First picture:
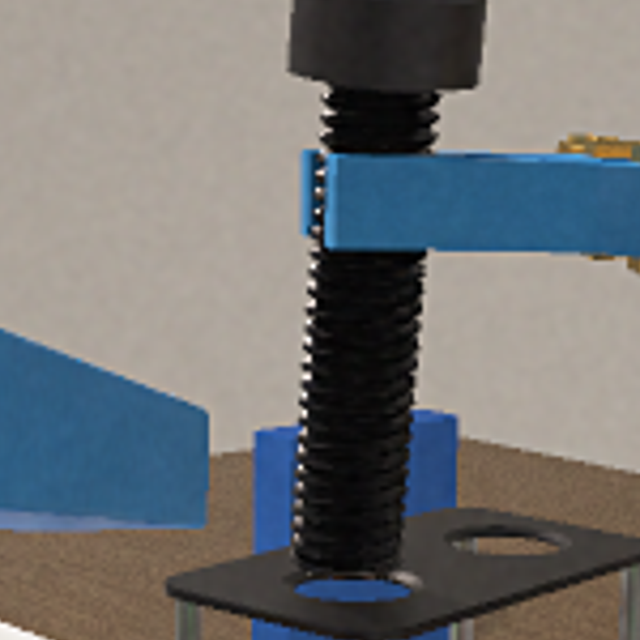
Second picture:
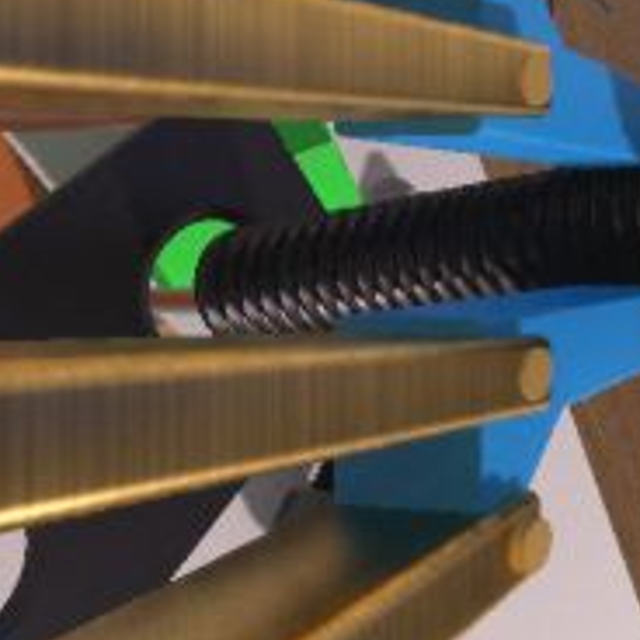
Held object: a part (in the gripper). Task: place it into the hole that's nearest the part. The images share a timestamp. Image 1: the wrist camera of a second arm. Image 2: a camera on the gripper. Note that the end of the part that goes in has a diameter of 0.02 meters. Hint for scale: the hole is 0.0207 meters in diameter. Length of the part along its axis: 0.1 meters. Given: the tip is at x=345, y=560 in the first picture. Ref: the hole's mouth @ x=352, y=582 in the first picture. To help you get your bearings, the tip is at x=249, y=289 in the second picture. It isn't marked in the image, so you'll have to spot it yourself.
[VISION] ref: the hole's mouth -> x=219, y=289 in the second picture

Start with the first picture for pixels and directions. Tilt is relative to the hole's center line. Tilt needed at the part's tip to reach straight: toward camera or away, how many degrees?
Toward, 8°
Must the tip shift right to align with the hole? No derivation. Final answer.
Yes
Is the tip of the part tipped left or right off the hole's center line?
Left
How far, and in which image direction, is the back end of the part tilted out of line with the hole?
3° to the right
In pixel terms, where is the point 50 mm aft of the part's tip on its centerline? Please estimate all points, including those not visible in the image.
x=366, y=279
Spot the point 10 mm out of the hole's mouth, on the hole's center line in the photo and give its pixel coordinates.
x=353, y=526
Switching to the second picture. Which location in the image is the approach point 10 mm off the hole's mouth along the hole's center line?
x=276, y=290
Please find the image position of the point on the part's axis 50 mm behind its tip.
x=546, y=241
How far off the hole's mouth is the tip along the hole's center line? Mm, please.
3.9 mm
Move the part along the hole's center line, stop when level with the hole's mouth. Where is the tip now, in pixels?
x=227, y=289
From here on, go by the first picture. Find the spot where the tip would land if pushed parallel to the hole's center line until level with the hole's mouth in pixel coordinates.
x=344, y=582
